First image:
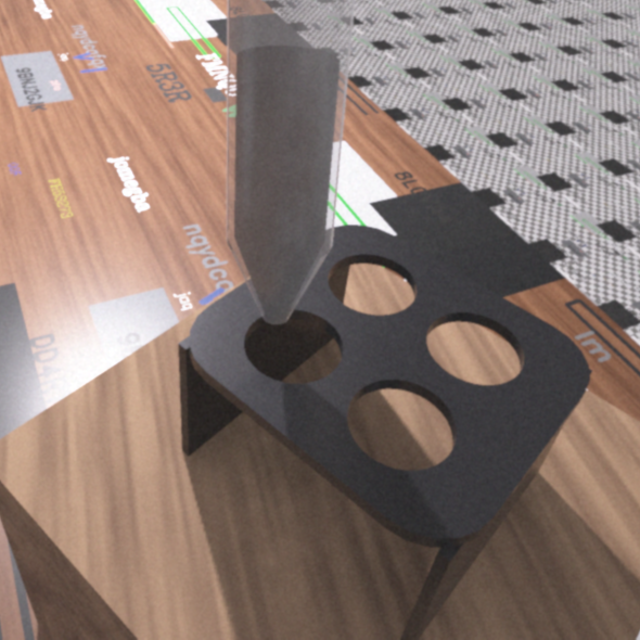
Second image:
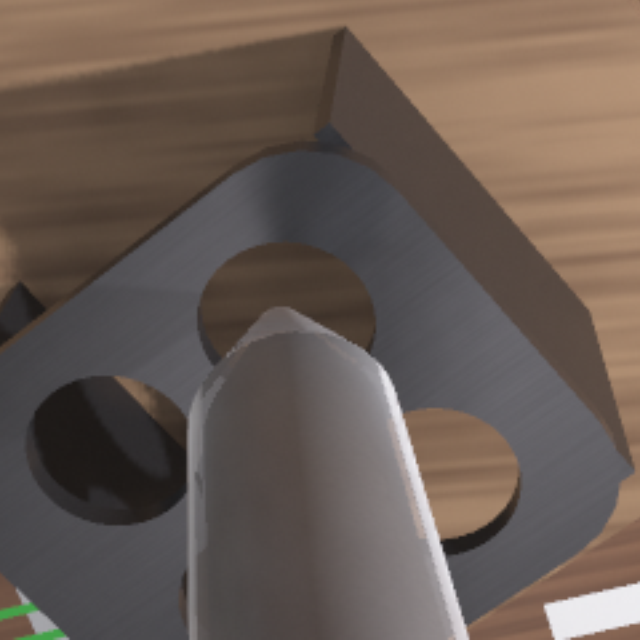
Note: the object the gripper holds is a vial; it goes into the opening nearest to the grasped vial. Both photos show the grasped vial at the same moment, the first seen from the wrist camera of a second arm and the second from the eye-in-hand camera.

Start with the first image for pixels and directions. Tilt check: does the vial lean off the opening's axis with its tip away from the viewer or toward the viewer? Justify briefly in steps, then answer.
Tip at (275, 317)
50 mm back along its center line: (285, 124)
If it were straight, that would be at (291, 143)
The difference has a component of 21.3 px away from the viewer
At about 2.45 px/mm, that's 21.3 / 2.45 = 8.7 mm
Its tail end leans asin(8.7 / 50) = 10° that way, so its tip points toward the viewer
Answer: toward
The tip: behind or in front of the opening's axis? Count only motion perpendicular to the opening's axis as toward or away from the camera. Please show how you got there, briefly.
The first image: tip at (275, 317), opening at (293, 344)
The second image: tip at (279, 327), opening at (286, 323)
Let g be the gap along the axis, d the offset away from the first image's camera, and s the offset to the right in the first image
s ≈ -5.3 mm
In the first image it looks 6.1 mm out along the axis: 0.68 g + 0.73 d + 0.02 s = 6.1
In the second image it looks -0.8 mm across the axis (right is positive): 1.0 d - 0.04 s = -0.8
Solving: g = 10.2 mm, d = -1.0 mm
Answer: in front
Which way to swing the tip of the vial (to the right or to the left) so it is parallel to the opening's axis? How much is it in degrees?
2° left
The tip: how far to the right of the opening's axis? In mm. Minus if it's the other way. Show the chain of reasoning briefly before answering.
Tip at (275, 317), opening at (293, 344)
Gap along the axis ≈ 10.2 mm
Pushed straight in, it lands at (273, 345)
Its miss has a component of 20.5 px to the left
Scale that way ≈ 3.87 px/mm
Offset = 20.5 / 3.87 = 5.3 mm
Answer: -5.3
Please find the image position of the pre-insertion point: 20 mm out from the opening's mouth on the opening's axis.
(300, 287)
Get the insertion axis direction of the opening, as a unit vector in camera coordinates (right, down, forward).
[-0.08, 0.77, 0.64]
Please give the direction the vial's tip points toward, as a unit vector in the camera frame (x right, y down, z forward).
[-0.05, 0.87, 0.49]
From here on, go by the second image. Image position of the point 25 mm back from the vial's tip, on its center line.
(296, 440)
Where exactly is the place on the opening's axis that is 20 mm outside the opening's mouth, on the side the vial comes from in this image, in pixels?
(271, 405)
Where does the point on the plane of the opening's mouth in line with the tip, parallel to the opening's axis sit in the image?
(286, 289)
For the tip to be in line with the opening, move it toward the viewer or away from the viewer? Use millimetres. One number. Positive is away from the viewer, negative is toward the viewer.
5.3
